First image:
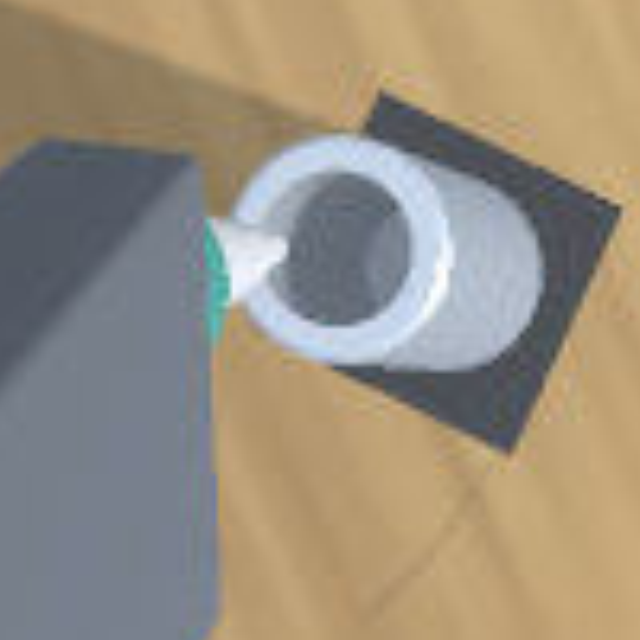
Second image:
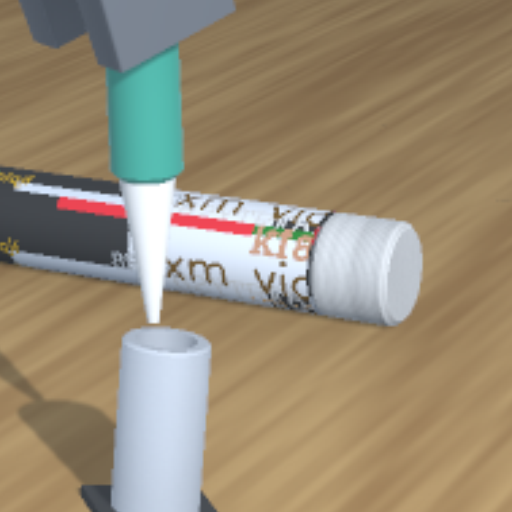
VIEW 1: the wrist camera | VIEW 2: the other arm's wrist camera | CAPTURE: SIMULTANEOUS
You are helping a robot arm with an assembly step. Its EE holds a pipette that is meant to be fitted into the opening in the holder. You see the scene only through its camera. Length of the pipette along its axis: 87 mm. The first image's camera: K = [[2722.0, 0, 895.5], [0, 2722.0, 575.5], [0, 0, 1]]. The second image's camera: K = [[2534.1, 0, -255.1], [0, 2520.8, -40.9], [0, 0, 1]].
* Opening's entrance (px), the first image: [336, 248]
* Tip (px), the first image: [272, 247]
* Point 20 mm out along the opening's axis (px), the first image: [204, 219]
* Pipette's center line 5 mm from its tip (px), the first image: [240, 254]
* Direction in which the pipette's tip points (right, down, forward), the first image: [0.08, -0.19, 0.98]
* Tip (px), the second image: [153, 321]
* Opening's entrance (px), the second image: [166, 339]
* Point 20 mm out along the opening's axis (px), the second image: [177, 188]
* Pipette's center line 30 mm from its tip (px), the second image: [143, 98]
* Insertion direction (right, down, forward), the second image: [-0.04, 0.99, 0.16]
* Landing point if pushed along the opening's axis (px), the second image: [152, 333]
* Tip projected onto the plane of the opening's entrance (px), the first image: [282, 249]

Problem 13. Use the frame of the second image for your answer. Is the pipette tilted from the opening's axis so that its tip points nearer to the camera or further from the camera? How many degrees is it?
Further, 5 degrees

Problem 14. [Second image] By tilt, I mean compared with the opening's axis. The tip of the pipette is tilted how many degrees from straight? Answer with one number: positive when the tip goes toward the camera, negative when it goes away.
-5°

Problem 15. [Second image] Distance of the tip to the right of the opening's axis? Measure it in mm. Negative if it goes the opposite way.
-1.8

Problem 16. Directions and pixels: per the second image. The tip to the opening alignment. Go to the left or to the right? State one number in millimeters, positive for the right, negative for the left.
1.8

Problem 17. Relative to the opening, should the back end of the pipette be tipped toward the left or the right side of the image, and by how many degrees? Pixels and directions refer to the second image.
Toward the right side, 6 degrees

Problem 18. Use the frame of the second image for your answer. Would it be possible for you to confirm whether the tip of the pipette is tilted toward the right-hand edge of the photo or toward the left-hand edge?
It is tilted toward the right-hand edge.

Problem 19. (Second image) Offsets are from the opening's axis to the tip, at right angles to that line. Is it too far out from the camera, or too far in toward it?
Too far out from the camera, 2.0 mm.

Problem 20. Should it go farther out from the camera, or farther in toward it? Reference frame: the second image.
Farther in toward the camera, 2.0 mm.

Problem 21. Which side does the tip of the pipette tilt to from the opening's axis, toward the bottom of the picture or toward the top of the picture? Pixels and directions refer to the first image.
Up

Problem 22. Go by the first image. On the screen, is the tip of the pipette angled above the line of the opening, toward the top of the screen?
Yes
